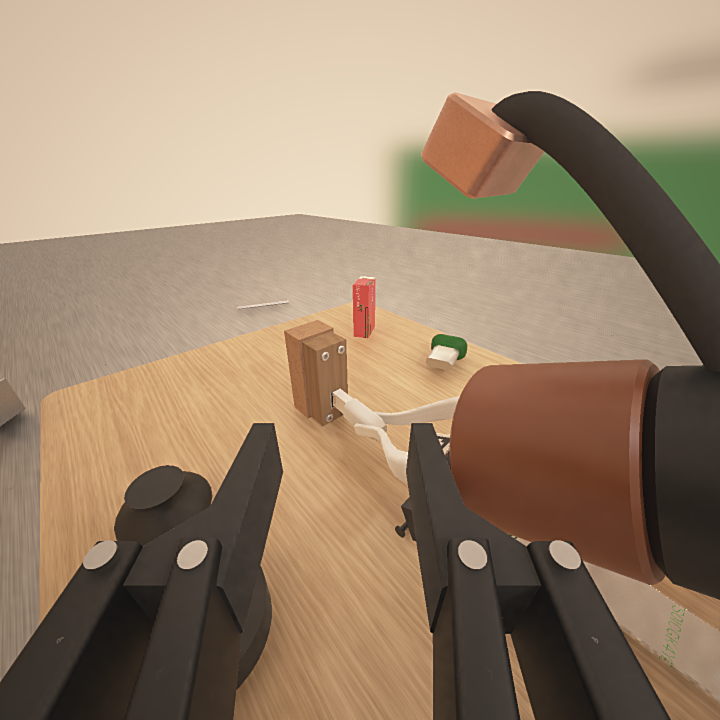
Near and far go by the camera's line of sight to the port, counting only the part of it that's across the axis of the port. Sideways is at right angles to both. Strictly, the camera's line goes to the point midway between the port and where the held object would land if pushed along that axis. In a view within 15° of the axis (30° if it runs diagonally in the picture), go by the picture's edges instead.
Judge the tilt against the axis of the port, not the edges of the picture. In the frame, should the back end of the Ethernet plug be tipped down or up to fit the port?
up
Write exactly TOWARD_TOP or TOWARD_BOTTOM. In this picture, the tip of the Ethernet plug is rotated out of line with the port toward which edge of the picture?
TOWARD_TOP
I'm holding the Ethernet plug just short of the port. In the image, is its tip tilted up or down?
Up
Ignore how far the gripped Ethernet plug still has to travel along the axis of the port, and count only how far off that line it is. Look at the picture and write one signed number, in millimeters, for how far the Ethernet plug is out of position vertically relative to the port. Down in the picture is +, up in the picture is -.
-1.4 mm
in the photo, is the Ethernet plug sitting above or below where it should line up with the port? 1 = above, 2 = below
1
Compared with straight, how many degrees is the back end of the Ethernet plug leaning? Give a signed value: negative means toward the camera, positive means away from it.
+3°
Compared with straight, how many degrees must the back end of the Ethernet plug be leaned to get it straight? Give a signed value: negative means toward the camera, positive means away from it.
-3°
